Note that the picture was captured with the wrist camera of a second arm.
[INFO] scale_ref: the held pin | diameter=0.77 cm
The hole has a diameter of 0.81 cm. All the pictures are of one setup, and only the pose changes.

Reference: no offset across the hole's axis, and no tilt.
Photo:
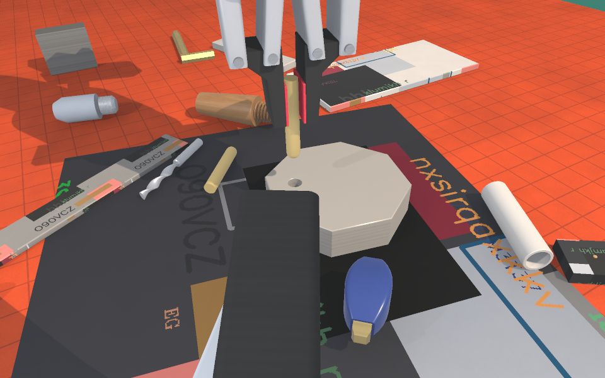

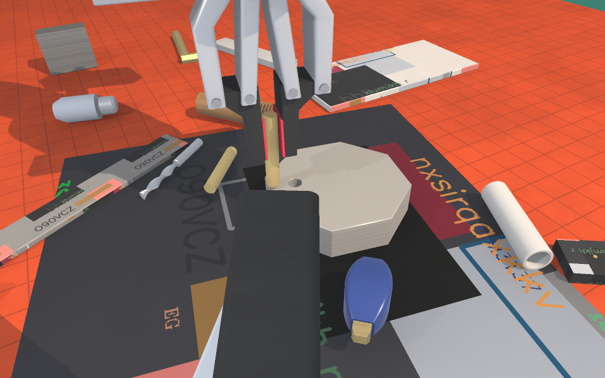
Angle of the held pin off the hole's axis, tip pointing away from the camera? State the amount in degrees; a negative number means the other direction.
0
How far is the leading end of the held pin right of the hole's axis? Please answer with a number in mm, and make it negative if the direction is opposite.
-12.2
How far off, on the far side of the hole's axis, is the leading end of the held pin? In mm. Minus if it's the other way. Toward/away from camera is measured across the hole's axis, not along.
-2.9
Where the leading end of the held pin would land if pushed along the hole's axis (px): (273, 186)
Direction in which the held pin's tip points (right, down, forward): [0.00, 0.78, 0.62]

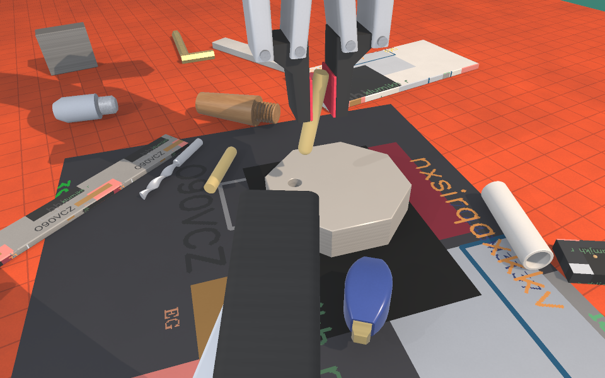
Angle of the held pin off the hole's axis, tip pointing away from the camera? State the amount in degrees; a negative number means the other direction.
-3
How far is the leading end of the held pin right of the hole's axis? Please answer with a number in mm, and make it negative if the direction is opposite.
5.6
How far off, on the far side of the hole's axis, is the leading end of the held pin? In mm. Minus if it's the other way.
-3.2
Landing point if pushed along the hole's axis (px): (304, 185)
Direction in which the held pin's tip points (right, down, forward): [-0.19, 0.81, 0.56]

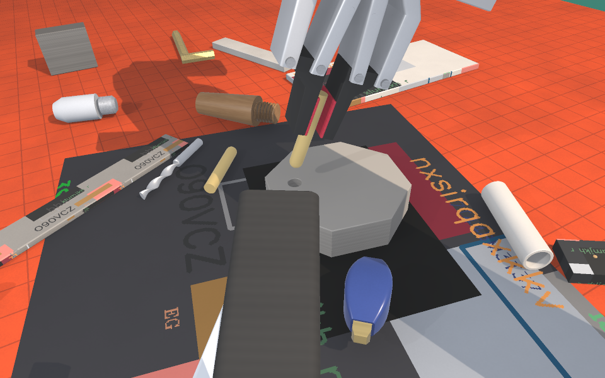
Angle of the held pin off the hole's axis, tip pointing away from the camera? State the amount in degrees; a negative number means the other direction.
-4
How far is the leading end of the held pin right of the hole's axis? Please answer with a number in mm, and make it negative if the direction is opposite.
0.1
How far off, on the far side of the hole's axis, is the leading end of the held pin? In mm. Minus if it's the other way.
2.3
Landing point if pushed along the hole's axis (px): (294, 180)
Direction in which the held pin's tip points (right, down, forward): [-0.31, 0.80, 0.52]

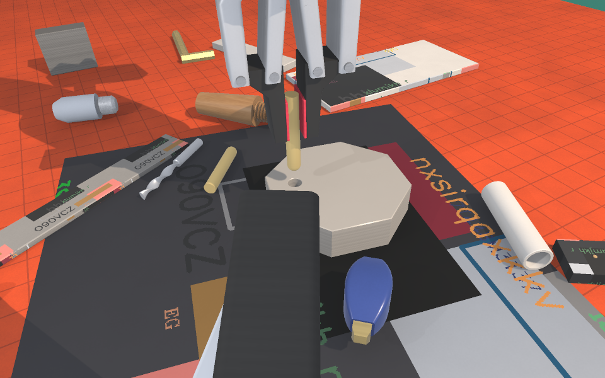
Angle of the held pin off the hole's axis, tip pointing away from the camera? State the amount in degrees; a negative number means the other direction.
0
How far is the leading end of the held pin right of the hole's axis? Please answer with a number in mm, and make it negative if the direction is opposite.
0.0
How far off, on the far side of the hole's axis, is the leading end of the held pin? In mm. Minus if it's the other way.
-0.1
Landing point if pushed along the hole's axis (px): (294, 182)
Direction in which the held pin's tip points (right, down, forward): [0.02, 0.78, 0.62]

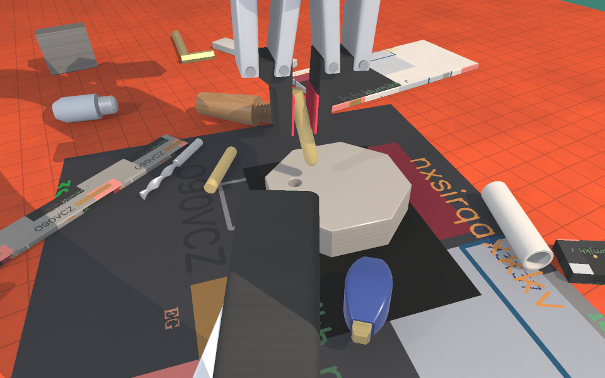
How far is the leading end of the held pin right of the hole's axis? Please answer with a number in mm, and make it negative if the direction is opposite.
10.6
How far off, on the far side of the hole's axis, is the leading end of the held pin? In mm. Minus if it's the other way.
2.8
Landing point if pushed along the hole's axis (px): (313, 179)
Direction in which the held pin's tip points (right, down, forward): [0.21, 0.77, 0.60]

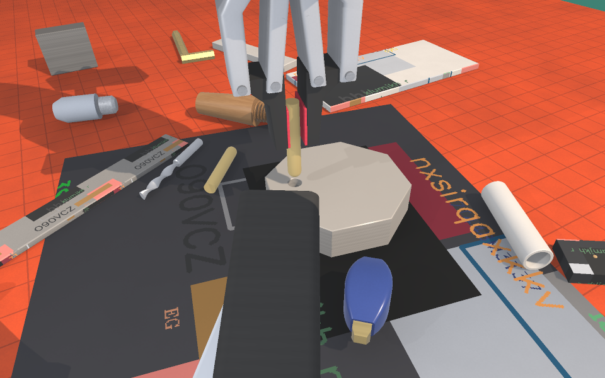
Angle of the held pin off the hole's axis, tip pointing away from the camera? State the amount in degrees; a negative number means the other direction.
0
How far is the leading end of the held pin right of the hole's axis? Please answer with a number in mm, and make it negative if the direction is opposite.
0.2
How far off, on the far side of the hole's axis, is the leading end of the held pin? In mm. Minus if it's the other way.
-1.7
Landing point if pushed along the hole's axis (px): (295, 184)
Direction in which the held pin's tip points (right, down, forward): [0.02, 0.79, 0.62]

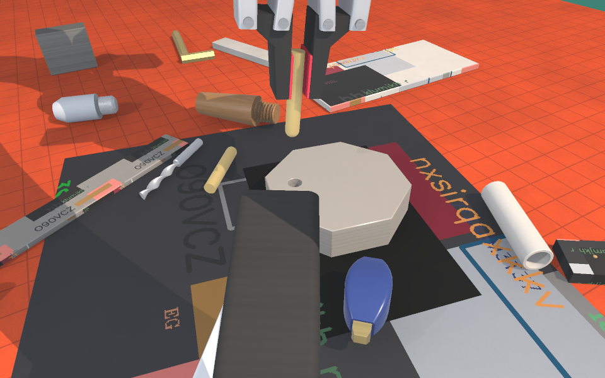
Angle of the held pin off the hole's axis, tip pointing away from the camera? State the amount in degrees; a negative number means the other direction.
-4
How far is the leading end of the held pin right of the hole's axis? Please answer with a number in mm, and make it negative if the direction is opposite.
-0.5
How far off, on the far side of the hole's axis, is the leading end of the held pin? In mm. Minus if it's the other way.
3.5
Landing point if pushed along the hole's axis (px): (293, 178)
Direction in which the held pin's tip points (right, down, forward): [-0.07, 0.82, 0.56]
